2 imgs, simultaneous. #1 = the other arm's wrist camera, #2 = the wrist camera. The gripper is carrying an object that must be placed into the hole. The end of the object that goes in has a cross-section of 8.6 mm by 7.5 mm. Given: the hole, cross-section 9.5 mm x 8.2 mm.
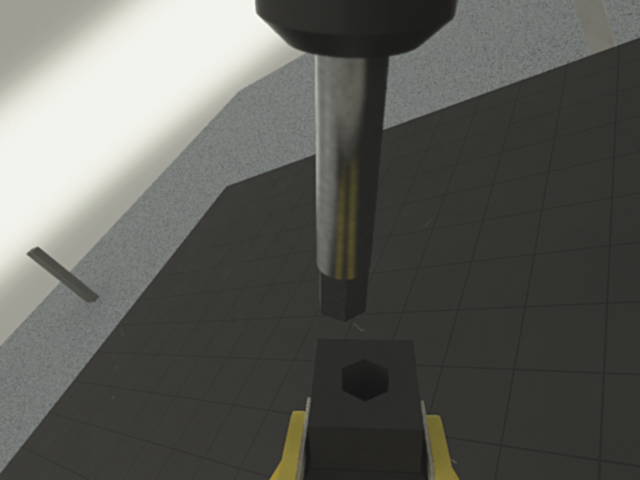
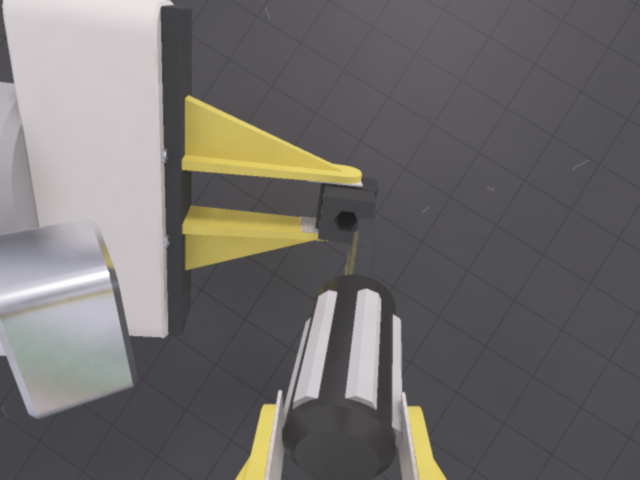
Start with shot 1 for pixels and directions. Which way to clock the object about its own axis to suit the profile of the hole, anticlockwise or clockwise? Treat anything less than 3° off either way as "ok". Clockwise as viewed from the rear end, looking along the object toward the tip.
Clockwise
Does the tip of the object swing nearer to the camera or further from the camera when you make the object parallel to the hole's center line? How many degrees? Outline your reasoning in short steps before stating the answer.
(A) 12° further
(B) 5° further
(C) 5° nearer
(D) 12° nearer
Tip at (341, 305)
30 mm back along its center line: (348, 145)
If it were straight, that would be at (335, 137)
The difference has a component of 7.5 px nearer to the camera
At about 2.67 px/mm, that's 7.5 / 2.67 = 2.8 mm
Its rear end leans asin(2.8 / 30) = 5° that way, so its tip points further from the camera
So: C
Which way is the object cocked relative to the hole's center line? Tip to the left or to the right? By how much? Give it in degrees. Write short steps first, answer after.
Tip at (341, 305)
30 mm back along its center line: (348, 145)
If it were straight, that would be at (335, 137)
The difference has a component of 13.3 px to the right
At about 7.46 px/mm, that's 13.3 / 7.46 = 1.8 mm
Its rear end leans asin(1.8 / 30) = 3° that way, so its tip points to the left
So: 3° left
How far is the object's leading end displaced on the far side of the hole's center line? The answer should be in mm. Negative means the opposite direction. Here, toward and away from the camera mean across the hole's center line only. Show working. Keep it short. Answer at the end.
Shot 1: tip at (341, 305), hole at (365, 379)
Shot 2: tip at (364, 227), hole at (346, 221)
Let g be the gap along the axis, d the offset away from shot 1's camera, and s the offset to the right in shot 1
s ≈ -3.7 mm
In shot 1 it looks 12.1 mm out along the axis: 0.66 g + 0.75 d + 0.03 s = 12.1
In shot 2 it looks 6.5 mm across the axis (right is positive): 0.99 d - 0.14 s = 6.5
Solving: g = 11.6 mm, d = 6.0 mm
So: 6.0
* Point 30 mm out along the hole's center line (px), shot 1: (364, 231)
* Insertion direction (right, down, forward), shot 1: [0.05, 0.84, 0.54]
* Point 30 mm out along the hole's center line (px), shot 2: (347, 260)
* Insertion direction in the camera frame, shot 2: [0.04, -0.46, 0.89]
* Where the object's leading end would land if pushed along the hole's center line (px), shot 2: (363, 214)
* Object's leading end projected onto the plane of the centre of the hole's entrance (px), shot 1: (343, 353)
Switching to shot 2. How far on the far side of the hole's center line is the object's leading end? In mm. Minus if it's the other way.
-2.6
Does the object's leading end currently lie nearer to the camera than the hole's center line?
Yes
